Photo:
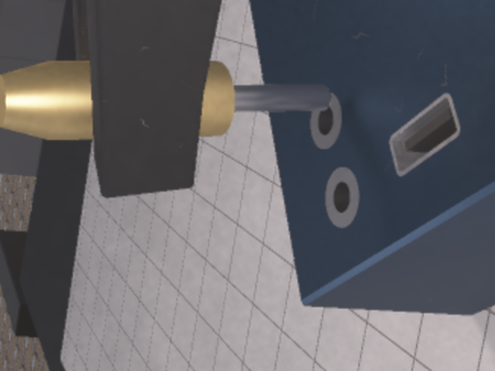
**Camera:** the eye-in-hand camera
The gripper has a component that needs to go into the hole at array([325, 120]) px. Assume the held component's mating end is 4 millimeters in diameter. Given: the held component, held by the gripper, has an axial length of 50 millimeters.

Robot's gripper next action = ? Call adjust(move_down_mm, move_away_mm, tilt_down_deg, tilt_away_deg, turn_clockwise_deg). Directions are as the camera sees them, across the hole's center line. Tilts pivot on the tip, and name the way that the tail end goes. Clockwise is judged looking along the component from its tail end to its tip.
adjust(3.5, 3.2, -6, 2, 0)

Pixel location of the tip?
(326, 97)

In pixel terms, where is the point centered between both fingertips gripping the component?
(130, 119)

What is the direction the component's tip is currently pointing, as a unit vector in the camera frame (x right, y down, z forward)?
[0.97, 0.00, 0.26]

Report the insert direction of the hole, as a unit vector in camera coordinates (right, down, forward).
[0.97, 0.11, 0.22]

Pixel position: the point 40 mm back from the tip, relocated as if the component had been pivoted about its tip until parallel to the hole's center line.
(71, 68)

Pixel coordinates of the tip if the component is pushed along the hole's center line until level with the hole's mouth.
(339, 98)
